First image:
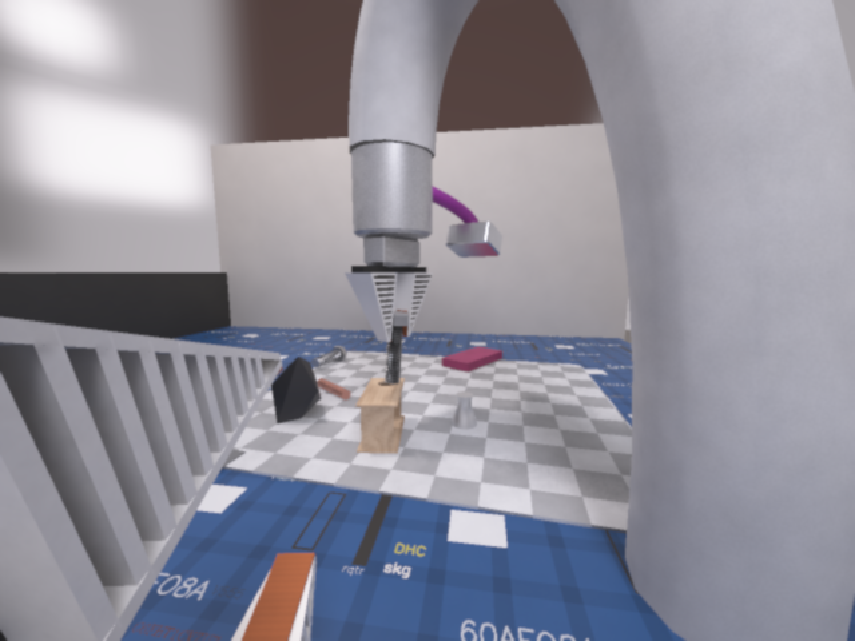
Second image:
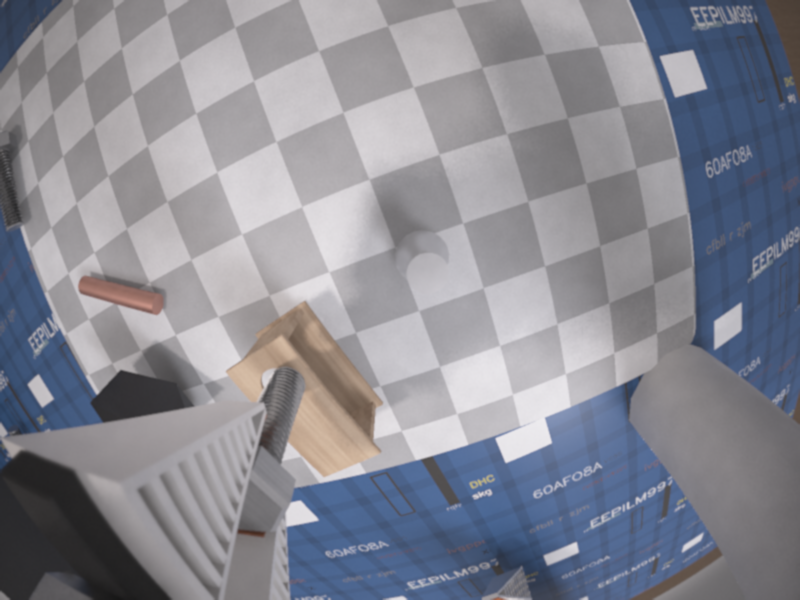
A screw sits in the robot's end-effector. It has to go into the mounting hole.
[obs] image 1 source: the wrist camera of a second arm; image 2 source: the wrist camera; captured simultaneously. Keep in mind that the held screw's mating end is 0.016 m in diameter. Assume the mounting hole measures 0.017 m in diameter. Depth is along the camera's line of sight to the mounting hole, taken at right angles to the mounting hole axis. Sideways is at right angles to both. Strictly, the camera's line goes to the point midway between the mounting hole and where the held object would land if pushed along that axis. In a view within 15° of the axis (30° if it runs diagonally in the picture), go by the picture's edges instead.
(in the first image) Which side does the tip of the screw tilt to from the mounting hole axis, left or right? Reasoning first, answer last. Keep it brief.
Tip at (392, 381)
50 mm back along its center line: (395, 332)
If it were straight, that would be at (391, 332)
The difference has a component of 3.4 px right
At about 1.03 px/mm, that's 3.4 / 1.03 = 3.3 mm
Its tail end leans asin(3.3 / 50) = 4° that way, so its tip points left
Final answer: Left

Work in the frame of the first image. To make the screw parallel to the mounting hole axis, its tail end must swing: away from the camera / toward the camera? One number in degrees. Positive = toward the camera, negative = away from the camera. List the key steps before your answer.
If it were straight, the screw would be seen about 72° from end-on
It's seen about 72° from end-on
Its tail end leans 72 - 72 = 0°
Final answer: 0
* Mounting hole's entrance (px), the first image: (386, 383)
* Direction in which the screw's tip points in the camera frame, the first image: [-0.07, 0.99, 0.13]
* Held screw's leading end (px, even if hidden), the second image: (287, 382)
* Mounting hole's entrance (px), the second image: (278, 385)
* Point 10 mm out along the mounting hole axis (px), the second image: (272, 398)
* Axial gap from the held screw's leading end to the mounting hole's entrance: 1.6 mm
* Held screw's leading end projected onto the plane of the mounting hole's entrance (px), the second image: (288, 380)
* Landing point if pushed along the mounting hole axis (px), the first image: (392, 383)
